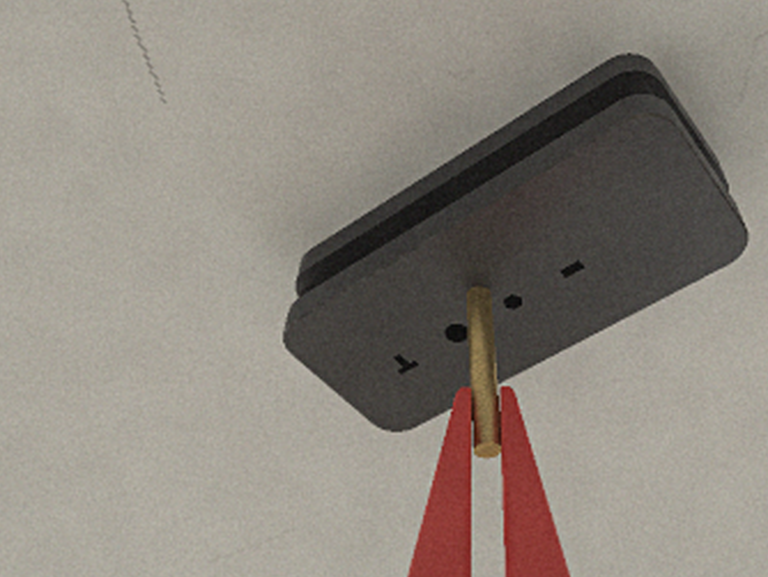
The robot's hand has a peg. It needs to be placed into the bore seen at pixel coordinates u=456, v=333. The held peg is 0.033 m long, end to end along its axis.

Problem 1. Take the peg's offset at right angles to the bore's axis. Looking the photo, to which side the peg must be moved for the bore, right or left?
Left
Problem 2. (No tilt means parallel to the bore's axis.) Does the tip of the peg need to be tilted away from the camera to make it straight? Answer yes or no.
yes
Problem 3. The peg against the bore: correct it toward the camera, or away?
away
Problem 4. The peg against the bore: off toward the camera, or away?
toward the camera
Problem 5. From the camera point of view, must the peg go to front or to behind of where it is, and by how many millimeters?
To behind, 9.9 mm
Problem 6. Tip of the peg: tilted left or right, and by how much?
Left by 2°
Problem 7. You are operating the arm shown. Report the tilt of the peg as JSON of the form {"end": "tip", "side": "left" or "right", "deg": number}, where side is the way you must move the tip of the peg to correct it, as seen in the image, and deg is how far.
{"end": "tip", "side": "right", "deg": 2}
